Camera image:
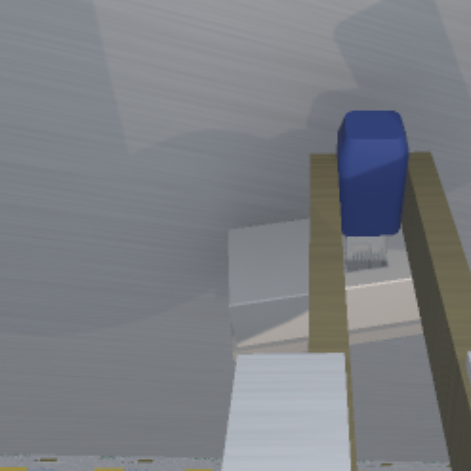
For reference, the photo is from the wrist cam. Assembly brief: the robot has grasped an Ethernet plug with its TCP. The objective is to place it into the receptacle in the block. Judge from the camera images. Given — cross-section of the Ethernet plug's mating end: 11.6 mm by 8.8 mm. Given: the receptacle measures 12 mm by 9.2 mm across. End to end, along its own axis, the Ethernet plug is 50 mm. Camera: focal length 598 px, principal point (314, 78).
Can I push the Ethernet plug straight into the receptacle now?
No. Roll the Ethernet plug 8° counterclockwise, as seen from its rear end. Then push it straight in.

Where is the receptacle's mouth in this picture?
(365, 259)

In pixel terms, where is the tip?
(365, 251)

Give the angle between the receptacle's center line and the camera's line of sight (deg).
36

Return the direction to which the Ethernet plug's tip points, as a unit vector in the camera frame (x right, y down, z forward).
[0.01, 0.78, 0.62]

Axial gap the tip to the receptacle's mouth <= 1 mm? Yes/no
No

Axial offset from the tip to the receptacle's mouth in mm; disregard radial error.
3.7 mm

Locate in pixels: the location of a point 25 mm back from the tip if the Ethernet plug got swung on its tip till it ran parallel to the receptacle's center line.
(366, 192)

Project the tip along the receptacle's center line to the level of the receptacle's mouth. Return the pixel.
(365, 258)

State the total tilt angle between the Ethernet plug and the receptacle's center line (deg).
2
